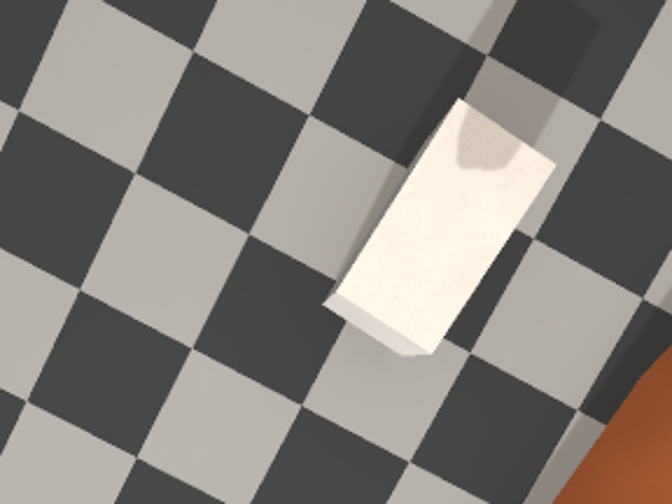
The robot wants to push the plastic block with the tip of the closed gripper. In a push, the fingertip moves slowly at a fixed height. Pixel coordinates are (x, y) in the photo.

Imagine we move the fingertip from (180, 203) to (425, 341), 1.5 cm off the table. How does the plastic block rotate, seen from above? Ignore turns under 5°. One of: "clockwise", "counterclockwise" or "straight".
counterclockwise
